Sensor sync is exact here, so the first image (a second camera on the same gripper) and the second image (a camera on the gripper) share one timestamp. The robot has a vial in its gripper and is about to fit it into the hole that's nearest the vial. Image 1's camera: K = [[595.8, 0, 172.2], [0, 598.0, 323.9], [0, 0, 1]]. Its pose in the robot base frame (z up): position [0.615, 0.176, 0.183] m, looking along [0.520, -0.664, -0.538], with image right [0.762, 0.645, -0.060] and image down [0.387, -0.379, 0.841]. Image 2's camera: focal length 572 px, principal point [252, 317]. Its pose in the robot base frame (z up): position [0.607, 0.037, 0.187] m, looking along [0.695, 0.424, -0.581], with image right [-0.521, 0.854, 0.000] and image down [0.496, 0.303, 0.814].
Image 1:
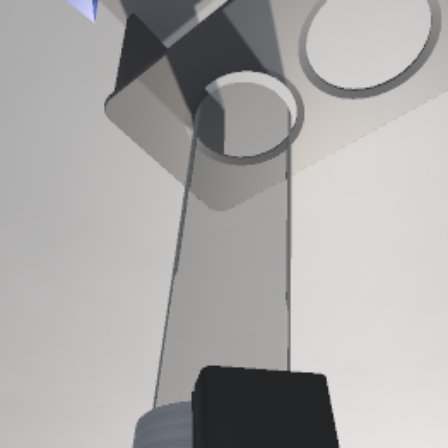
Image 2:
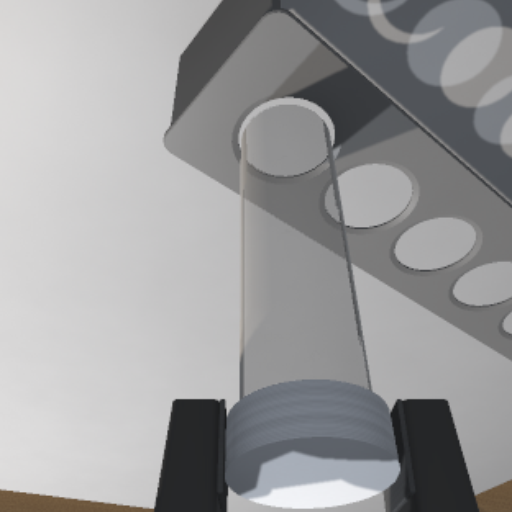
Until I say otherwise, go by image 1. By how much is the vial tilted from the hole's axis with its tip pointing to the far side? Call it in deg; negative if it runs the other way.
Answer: 1
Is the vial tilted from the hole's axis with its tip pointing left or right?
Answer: right
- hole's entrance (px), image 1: [243, 119]
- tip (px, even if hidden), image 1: [242, 122]
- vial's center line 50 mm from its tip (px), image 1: [232, 263]
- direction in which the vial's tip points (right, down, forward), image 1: [0.11, -0.83, 0.55]
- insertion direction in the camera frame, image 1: [0.06, -0.84, 0.54]
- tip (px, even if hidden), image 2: [285, 143]
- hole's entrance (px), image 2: [286, 142]
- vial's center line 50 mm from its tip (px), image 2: [295, 264]
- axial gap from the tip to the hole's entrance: 0.8 mm
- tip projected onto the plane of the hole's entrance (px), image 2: [285, 141]
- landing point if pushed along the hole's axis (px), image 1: [242, 120]
